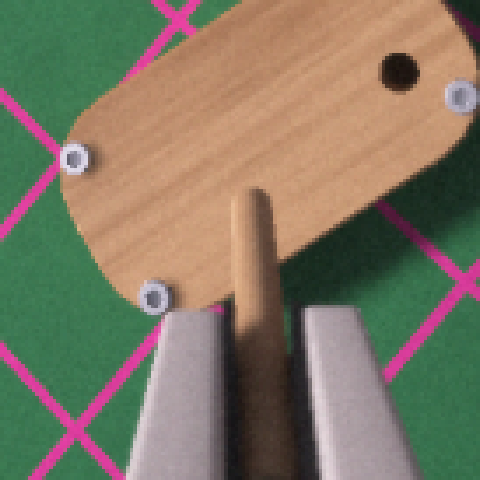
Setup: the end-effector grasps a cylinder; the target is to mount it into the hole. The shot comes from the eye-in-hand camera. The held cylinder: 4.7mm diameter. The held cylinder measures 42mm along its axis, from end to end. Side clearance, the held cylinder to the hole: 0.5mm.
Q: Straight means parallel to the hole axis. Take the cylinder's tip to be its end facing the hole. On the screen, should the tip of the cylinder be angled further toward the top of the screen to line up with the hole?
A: No

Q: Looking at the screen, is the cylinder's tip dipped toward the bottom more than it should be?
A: No

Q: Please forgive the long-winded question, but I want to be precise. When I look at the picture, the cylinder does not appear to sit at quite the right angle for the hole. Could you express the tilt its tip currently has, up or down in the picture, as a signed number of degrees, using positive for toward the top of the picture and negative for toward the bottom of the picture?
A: +20°

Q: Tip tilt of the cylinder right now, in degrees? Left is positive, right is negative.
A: +12°

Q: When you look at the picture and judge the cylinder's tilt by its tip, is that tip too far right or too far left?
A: The tip is too far left.

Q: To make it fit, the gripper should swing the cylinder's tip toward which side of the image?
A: Right

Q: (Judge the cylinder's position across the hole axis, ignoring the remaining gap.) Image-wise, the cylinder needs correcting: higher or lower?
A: Higher

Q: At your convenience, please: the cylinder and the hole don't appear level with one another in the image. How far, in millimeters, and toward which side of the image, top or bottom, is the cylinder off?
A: Toward the bottom, 13.5 mm

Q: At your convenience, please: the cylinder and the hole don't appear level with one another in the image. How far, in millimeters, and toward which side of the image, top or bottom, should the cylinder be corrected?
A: Toward the top, 13.5 mm

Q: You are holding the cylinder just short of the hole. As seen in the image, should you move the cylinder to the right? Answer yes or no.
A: Yes

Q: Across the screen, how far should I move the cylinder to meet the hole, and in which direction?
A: 15.6 mm to the right
